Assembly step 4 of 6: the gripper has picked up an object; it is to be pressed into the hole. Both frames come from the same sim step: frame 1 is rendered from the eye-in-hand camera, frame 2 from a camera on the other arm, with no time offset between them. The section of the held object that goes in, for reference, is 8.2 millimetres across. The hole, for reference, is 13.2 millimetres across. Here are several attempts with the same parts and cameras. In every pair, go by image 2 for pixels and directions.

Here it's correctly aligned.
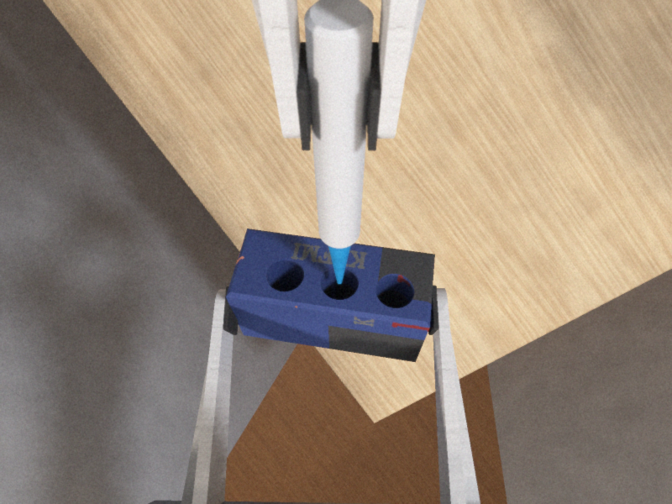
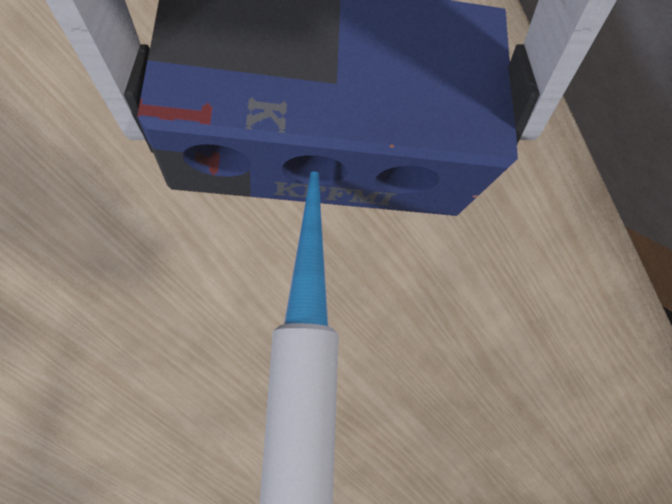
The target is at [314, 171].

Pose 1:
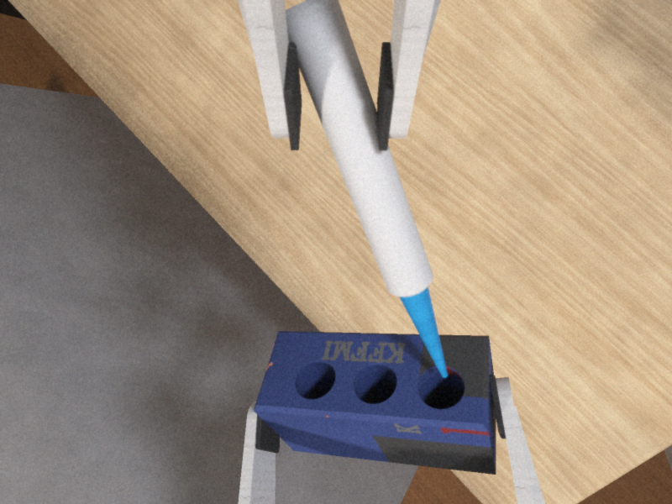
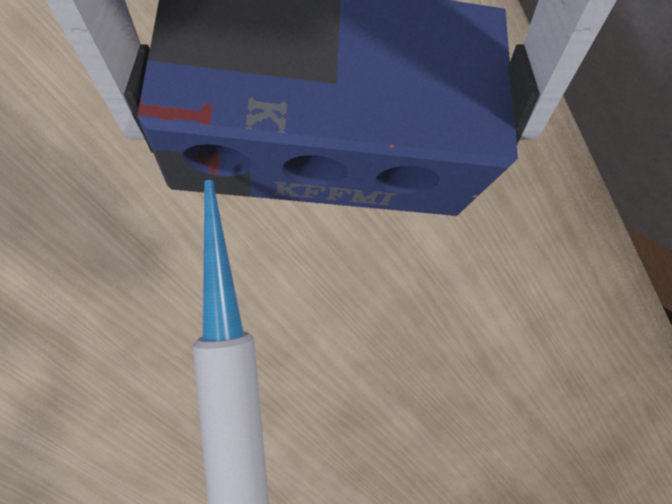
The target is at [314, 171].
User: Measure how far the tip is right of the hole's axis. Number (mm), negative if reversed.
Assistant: -20.6
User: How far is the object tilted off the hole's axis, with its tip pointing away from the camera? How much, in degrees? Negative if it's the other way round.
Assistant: -18.5

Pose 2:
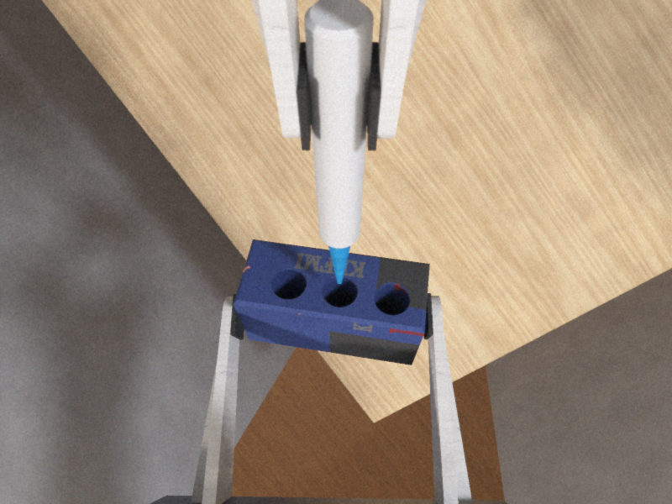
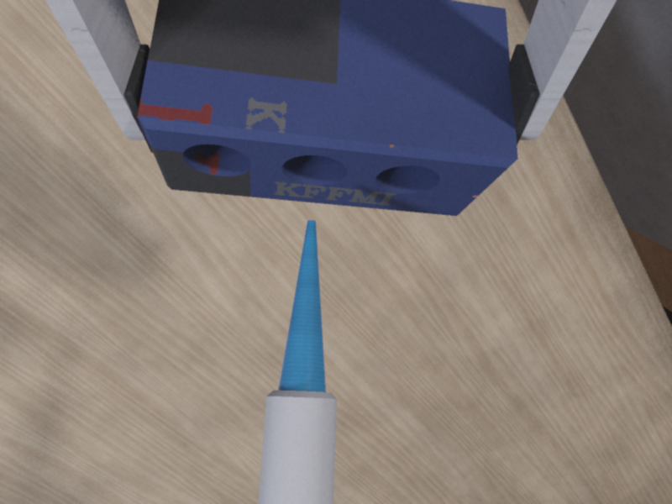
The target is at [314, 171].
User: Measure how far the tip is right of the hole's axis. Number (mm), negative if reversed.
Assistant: -0.1
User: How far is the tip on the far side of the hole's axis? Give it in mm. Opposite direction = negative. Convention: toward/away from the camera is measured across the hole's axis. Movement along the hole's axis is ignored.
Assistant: -2.4
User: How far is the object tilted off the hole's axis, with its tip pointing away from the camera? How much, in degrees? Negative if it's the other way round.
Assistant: 0.0

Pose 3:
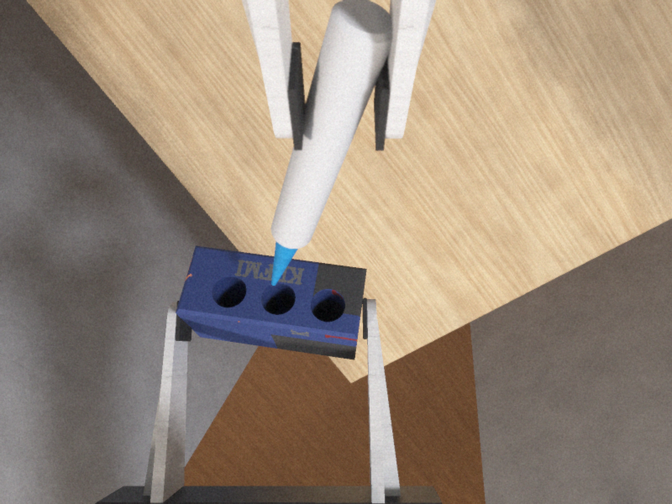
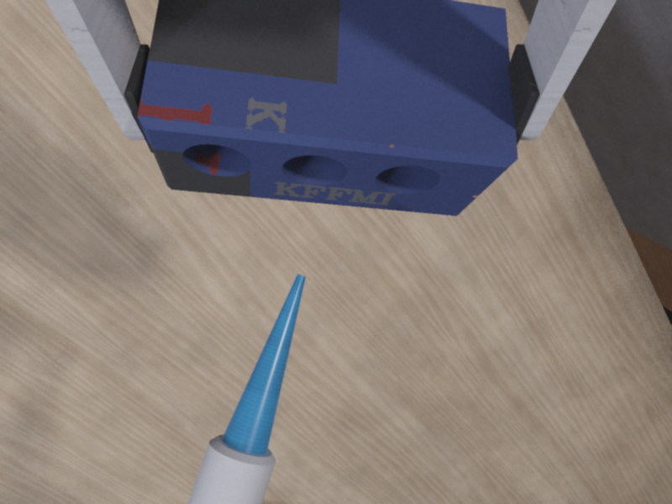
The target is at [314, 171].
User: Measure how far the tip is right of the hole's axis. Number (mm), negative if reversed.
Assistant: -1.3
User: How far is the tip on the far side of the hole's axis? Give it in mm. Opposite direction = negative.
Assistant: -2.5
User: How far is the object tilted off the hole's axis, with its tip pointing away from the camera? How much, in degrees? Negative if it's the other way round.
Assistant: -9.1
